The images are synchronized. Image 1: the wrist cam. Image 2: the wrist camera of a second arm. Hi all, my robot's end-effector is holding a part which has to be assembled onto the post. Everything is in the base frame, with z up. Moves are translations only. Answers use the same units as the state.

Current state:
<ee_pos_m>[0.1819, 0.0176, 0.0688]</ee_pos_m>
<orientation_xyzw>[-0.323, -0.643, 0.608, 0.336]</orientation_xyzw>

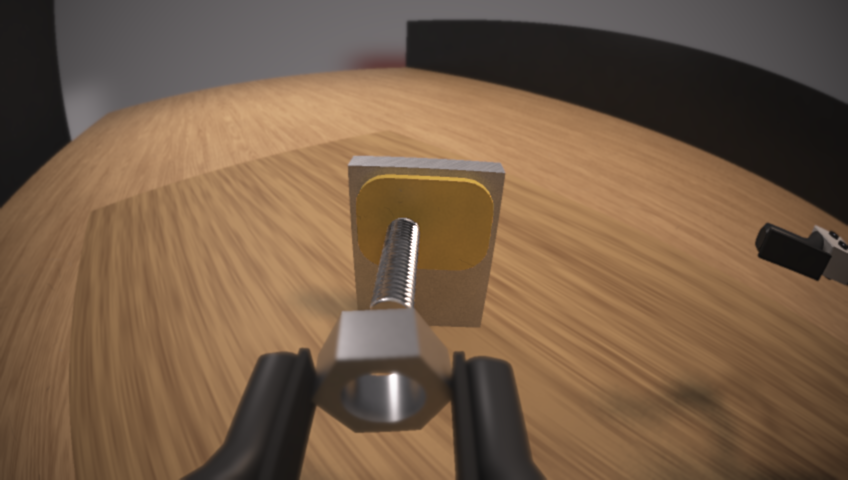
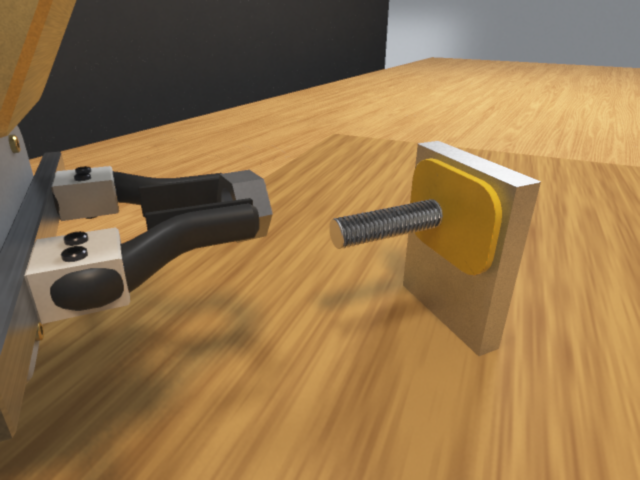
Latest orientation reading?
[-0.323, -0.643, 0.608, 0.336]
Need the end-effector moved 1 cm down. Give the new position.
[0.1819, 0.0176, 0.0588]
